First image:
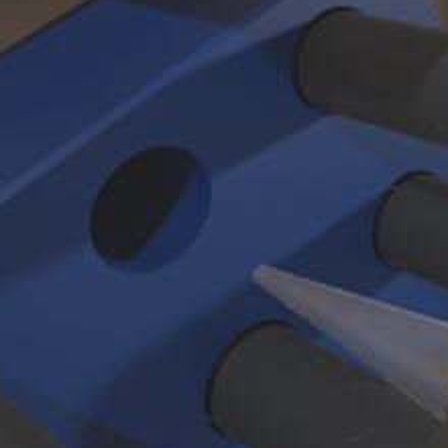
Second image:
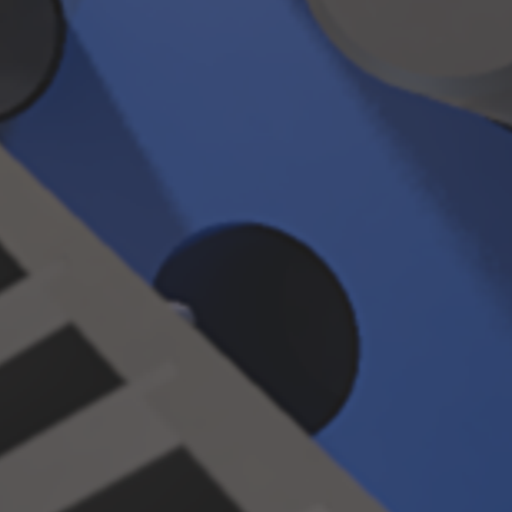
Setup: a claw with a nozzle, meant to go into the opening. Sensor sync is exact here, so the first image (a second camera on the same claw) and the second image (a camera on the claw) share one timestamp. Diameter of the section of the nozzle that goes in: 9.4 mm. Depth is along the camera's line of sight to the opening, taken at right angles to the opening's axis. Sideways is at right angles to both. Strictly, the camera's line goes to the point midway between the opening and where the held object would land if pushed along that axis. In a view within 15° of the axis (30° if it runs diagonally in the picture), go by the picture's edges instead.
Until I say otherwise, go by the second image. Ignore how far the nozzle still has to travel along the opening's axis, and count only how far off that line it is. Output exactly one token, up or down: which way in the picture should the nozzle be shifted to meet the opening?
down
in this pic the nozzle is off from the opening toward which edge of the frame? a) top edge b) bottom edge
a
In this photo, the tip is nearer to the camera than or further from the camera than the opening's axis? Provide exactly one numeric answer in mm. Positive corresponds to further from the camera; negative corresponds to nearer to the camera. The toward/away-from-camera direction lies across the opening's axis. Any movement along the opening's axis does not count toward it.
-2.4
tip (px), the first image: [259, 273]
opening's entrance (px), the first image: [153, 209]
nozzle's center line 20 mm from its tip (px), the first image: [365, 327]
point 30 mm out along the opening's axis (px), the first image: [285, 274]
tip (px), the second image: [180, 319]
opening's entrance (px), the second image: [249, 332]
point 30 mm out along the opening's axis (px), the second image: [114, 353]
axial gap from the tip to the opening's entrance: 22.8 mm
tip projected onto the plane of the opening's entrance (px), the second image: [274, 308]
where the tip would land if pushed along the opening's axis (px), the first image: [163, 225]
